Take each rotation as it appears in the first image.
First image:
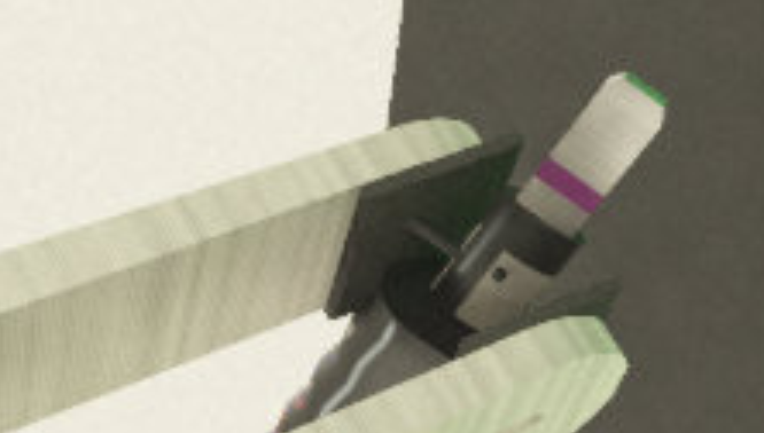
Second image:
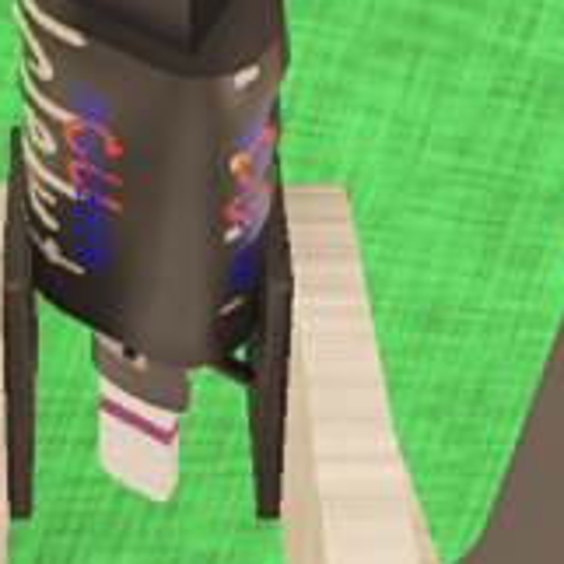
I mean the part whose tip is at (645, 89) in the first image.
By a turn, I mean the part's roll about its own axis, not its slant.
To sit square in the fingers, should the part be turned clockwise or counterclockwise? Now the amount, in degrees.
Clockwise, 30°

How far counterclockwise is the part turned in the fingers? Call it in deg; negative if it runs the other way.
+30

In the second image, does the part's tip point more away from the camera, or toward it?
Away
